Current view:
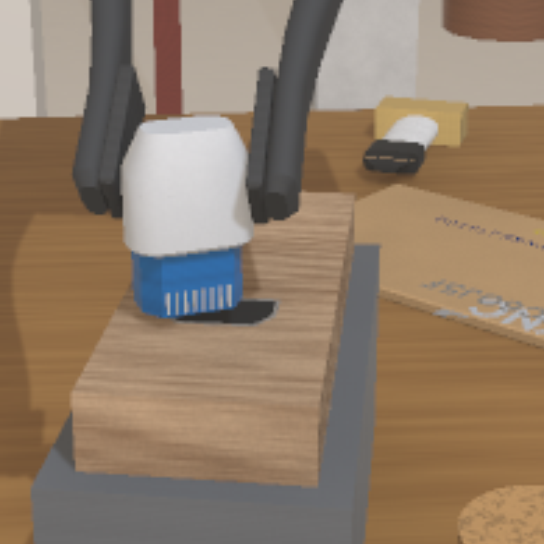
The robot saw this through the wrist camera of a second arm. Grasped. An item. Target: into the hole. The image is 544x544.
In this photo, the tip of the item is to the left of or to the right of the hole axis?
Left
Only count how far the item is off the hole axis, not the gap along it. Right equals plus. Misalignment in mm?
-4.2 mm
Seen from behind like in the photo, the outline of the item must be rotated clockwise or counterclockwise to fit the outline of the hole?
clockwise
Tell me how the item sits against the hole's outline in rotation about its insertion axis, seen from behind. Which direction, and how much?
Counterclockwise, 26 degrees
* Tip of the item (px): (191, 303)
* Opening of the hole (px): (219, 310)
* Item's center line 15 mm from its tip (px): (188, 210)
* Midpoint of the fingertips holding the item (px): (184, 203)
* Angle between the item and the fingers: 50°
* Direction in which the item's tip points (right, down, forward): [0.01, 0.94, 0.33]
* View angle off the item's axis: 67°
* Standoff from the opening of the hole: 1.8 mm
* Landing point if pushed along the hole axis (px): (191, 314)
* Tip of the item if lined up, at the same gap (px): (219, 299)
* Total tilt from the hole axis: 1°
